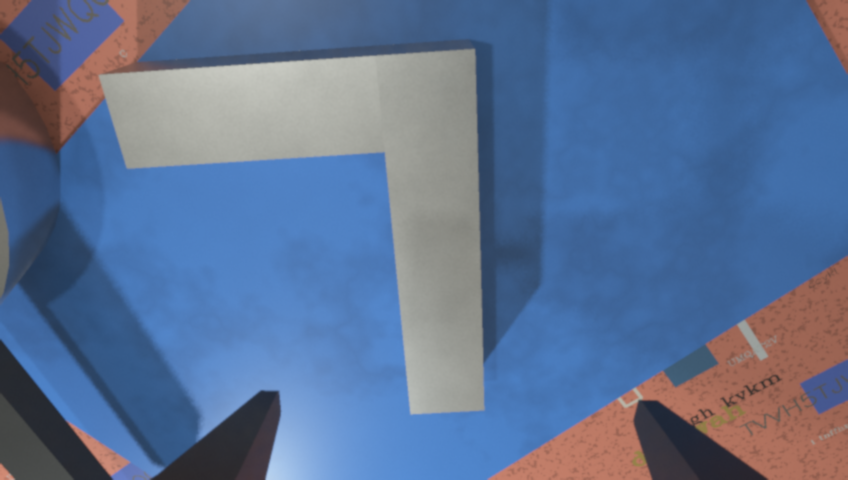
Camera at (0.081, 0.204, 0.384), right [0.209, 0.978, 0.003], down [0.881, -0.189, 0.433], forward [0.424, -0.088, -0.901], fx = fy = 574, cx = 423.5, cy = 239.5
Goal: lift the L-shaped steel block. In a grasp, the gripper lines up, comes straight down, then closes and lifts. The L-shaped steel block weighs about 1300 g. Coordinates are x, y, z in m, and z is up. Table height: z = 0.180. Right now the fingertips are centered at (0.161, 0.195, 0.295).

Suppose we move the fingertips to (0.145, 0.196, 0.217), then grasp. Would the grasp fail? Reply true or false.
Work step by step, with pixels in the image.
Open fingertips: (323, 189) and (552, 196)
Their height above the table: 0.037 m
Way in: clear.
Between the pads: nothing. They close 0.012 m short of it.
Answer: true

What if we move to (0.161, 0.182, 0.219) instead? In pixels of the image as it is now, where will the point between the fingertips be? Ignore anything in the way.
(405, 248)

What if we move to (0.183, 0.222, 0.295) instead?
(605, 465)

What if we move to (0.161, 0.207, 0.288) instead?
(517, 374)

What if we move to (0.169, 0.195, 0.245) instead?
(454, 308)

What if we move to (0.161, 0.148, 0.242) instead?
(289, 305)

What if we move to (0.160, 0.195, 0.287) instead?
(456, 380)

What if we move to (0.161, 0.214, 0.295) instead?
(557, 389)

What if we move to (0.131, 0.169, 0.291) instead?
(294, 292)
